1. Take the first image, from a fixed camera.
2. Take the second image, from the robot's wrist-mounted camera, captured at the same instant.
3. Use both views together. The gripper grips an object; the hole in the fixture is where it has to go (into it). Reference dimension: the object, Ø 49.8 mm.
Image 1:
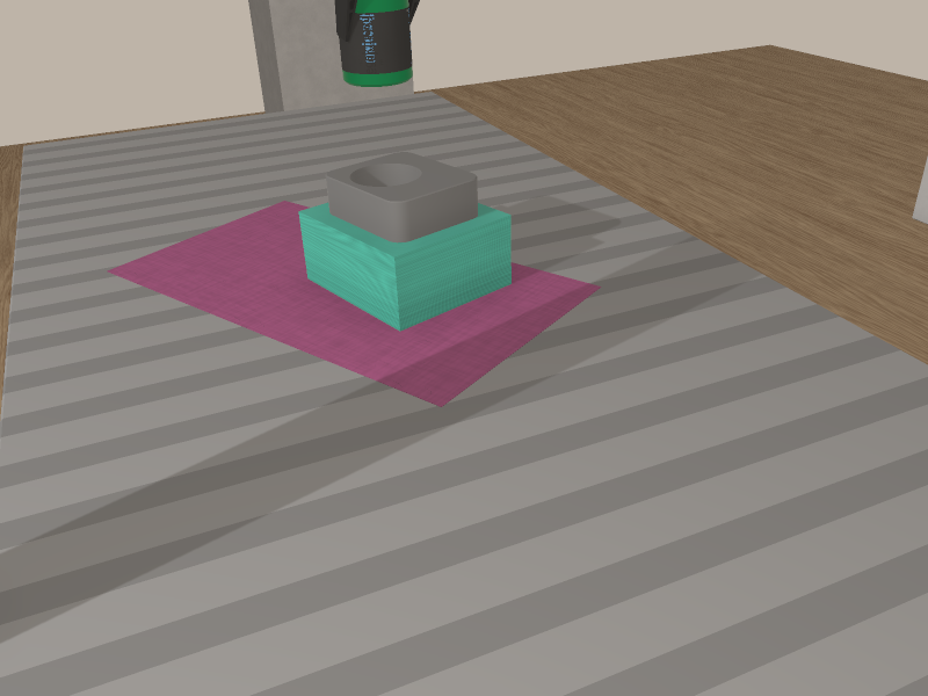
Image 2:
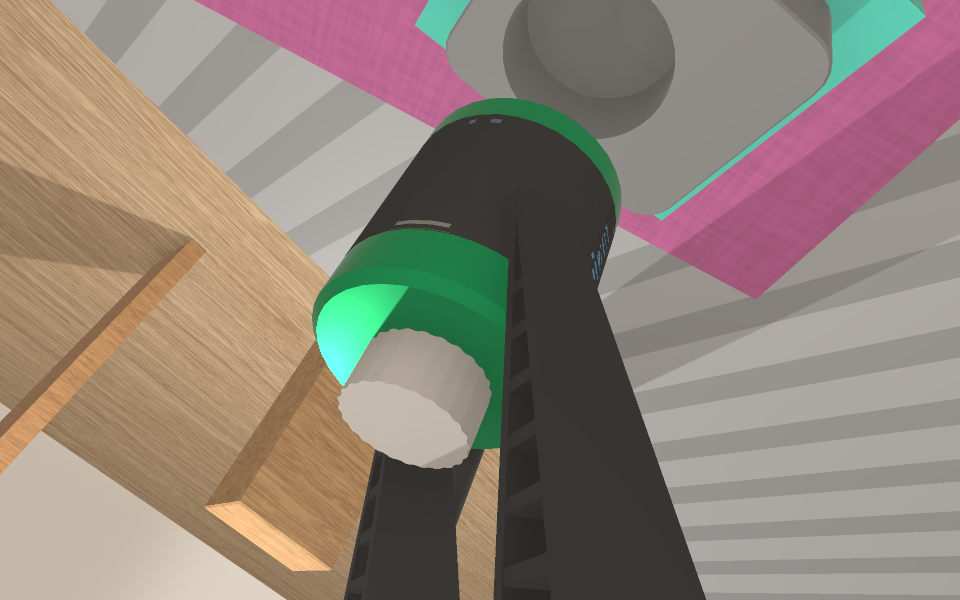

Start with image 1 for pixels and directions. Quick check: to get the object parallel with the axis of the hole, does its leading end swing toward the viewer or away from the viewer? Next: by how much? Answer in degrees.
0°
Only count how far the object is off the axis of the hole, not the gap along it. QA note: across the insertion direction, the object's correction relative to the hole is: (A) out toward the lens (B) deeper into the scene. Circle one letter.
A
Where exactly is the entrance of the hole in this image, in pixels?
(385, 174)
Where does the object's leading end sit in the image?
(378, 79)
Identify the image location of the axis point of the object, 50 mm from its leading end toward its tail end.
(372, 4)
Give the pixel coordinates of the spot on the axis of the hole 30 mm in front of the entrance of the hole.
(382, 135)
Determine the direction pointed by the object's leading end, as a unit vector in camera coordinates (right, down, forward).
[0.03, 0.86, 0.50]
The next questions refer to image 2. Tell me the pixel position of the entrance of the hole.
(585, 62)
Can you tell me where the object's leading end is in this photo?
(520, 187)
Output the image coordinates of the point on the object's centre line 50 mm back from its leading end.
(448, 334)
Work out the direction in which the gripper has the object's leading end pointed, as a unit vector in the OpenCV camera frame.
[0.32, -0.69, 0.65]
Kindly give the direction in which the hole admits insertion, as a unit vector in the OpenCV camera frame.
[0.32, -0.68, 0.65]
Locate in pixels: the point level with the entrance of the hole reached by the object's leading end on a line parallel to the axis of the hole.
(584, 58)
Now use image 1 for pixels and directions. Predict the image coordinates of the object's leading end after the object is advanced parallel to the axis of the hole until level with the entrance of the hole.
(385, 174)
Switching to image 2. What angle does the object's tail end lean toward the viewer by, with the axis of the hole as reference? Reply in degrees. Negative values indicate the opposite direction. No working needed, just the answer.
0
